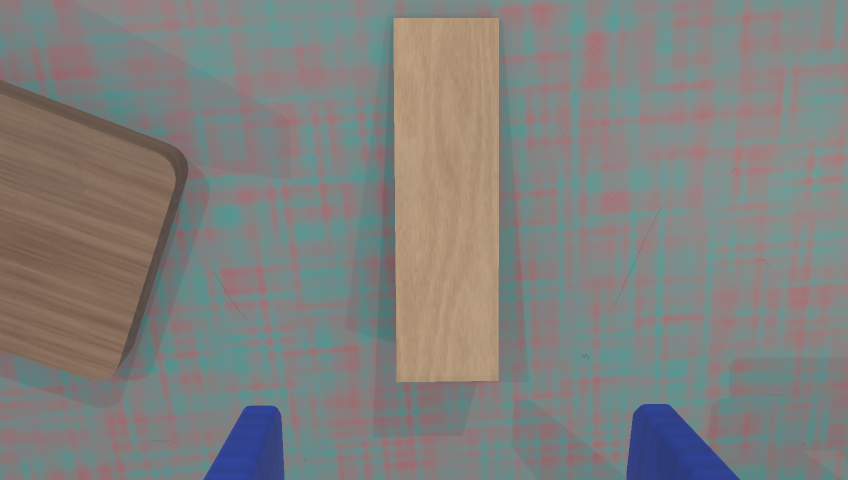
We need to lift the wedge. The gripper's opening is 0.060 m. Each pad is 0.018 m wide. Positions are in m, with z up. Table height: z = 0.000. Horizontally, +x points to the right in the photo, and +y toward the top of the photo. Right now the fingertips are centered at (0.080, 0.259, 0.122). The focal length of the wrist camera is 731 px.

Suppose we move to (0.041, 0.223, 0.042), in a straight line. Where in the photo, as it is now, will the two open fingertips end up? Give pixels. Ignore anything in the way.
(197, 399) and (405, 399)

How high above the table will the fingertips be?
0.042 m

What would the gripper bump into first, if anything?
Nothing

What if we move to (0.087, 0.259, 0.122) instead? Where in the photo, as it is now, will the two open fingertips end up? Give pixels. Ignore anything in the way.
(323, 446) and (668, 444)
